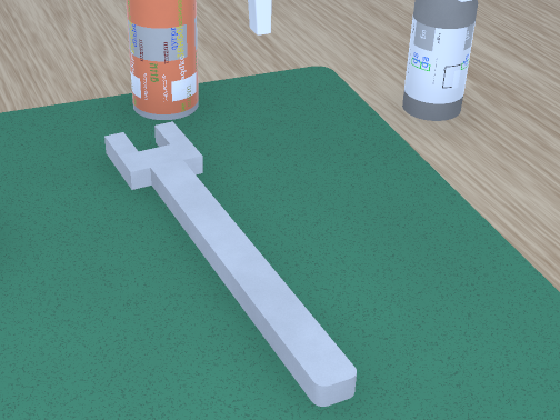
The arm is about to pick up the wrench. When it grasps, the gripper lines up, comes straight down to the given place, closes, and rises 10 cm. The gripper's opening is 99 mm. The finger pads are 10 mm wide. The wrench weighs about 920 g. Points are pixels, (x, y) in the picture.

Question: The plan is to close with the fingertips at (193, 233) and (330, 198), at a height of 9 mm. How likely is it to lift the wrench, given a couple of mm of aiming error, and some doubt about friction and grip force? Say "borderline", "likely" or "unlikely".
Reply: borderline
